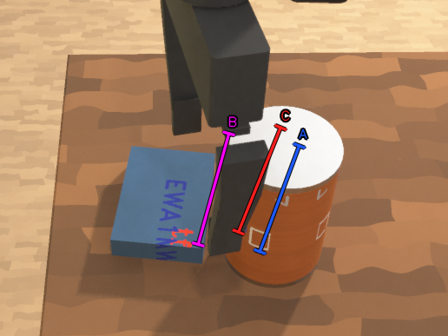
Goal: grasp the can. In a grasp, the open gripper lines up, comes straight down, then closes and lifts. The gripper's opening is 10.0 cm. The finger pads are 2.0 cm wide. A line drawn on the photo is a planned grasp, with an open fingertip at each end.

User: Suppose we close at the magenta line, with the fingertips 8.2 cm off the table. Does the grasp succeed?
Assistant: No
